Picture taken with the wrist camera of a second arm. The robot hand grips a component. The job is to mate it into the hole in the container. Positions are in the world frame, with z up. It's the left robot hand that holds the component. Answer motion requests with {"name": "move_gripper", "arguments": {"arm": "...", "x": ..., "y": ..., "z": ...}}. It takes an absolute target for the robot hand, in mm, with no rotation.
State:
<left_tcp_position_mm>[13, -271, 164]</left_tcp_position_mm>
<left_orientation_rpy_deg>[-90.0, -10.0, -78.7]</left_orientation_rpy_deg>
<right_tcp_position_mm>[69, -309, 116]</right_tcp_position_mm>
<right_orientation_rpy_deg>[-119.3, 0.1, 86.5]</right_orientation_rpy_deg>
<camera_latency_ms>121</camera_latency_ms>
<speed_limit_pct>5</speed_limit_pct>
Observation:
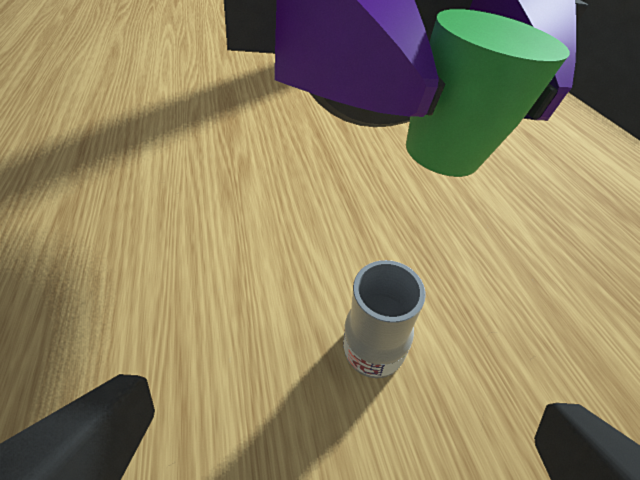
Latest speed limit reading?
5%
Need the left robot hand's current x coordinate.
13 mm
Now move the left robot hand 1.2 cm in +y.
{"name": "move_gripper", "arguments": {"arm": "left", "x": 13, "y": -259, "z": 164}}
